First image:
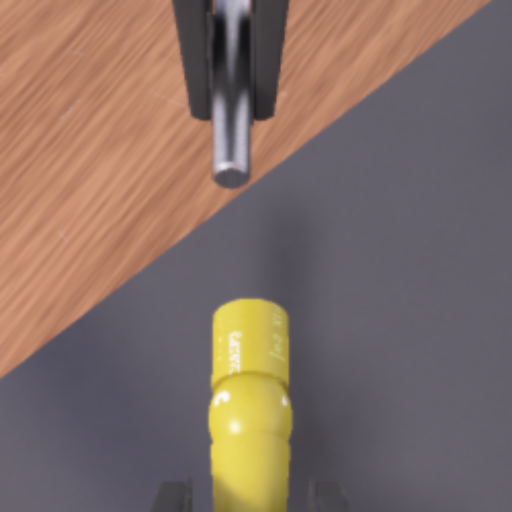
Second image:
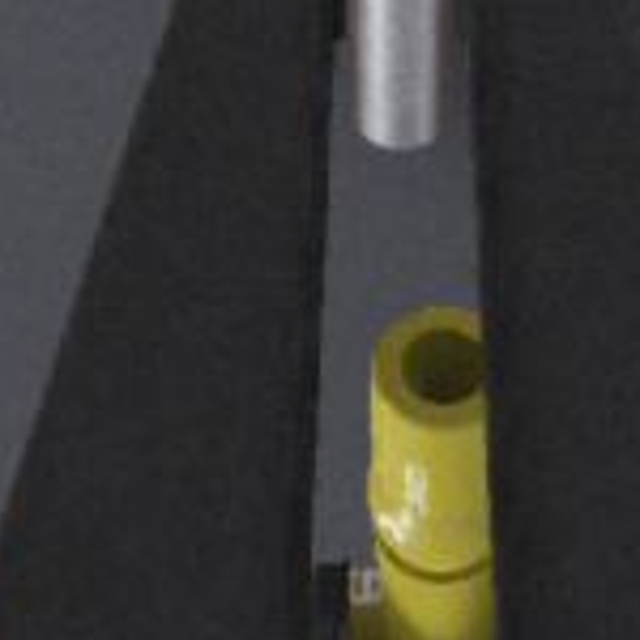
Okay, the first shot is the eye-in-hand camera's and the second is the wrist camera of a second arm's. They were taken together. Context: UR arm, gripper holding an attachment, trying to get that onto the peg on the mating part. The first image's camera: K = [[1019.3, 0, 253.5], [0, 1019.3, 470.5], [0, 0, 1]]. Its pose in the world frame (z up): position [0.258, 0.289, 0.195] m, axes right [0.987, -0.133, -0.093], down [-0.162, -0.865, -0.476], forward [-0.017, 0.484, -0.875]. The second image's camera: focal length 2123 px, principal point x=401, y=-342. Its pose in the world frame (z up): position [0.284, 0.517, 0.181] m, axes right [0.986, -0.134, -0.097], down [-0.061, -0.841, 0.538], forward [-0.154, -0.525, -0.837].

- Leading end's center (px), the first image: x=250, y=318
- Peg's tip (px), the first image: x=230, y=178
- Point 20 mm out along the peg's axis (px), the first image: x=229, y=281
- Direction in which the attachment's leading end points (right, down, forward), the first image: [0.00, -0.91, 0.40]
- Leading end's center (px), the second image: x=443, y=365
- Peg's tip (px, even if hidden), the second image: x=401, y=118
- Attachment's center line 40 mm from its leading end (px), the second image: x=438, y=631
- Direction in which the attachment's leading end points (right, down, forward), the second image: [0.00, -0.79, -0.61]
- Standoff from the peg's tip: 27.4 mm
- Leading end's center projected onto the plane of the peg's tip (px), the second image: x=448, y=133
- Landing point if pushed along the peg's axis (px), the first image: x=251, y=173
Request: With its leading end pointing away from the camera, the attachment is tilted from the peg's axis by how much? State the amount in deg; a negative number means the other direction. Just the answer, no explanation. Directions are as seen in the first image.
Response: 0
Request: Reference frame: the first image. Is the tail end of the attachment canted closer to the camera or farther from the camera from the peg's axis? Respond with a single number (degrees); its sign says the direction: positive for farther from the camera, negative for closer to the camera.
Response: 0
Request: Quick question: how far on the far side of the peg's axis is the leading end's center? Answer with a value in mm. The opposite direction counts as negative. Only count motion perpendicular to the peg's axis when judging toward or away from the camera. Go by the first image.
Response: -1.4
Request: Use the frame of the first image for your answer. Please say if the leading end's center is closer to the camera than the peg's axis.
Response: Yes
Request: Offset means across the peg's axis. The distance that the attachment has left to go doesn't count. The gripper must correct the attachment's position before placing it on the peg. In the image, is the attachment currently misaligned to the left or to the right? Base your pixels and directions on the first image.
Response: To the right
